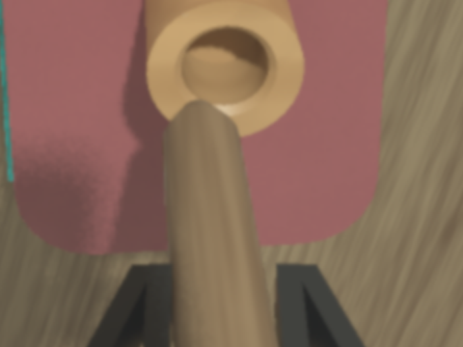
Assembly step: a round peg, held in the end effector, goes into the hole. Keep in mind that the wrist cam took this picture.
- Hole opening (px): [225, 71]
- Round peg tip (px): [197, 114]
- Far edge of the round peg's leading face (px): [199, 129]
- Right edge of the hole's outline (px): [269, 65]
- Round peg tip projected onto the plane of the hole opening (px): [197, 113]
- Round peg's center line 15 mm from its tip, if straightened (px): [208, 225]
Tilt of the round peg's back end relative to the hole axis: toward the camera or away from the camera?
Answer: Toward
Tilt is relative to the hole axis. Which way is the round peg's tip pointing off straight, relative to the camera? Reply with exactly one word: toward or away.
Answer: away
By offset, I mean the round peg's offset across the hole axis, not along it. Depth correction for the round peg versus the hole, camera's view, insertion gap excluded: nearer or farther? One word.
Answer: nearer
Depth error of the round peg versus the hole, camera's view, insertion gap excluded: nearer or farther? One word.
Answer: farther
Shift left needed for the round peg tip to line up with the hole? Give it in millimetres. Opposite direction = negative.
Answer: -3.2
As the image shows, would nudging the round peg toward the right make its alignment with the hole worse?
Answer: No
